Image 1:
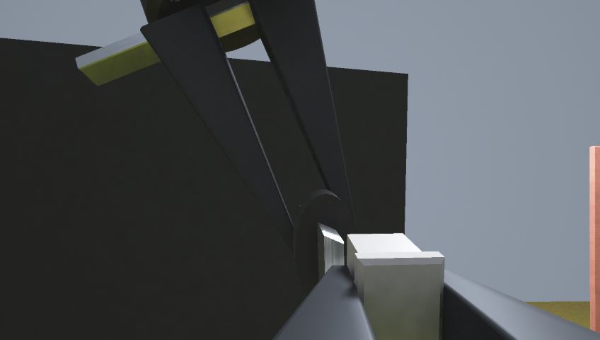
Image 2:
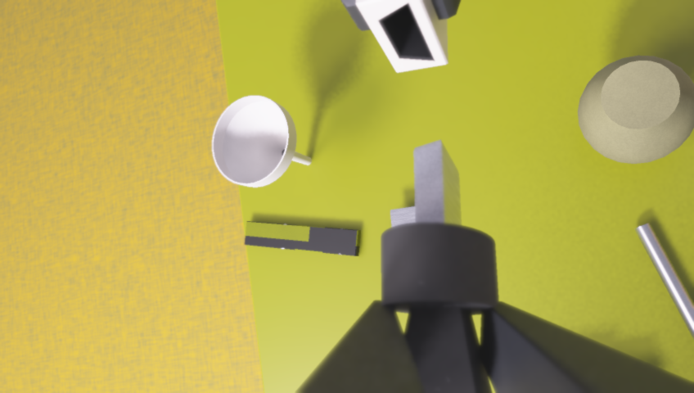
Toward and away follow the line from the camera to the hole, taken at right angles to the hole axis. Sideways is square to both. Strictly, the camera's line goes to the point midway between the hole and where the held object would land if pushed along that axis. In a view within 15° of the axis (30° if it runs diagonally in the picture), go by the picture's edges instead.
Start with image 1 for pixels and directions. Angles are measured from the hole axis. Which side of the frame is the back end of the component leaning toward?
Left
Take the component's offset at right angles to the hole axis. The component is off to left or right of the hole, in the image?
Left
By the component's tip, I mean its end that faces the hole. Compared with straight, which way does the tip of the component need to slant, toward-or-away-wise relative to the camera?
Away from the camera
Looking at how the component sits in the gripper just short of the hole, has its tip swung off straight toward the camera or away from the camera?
Its tip has swung 1.7° toward the camera.
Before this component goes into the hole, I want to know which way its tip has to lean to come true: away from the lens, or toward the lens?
Away from the lens
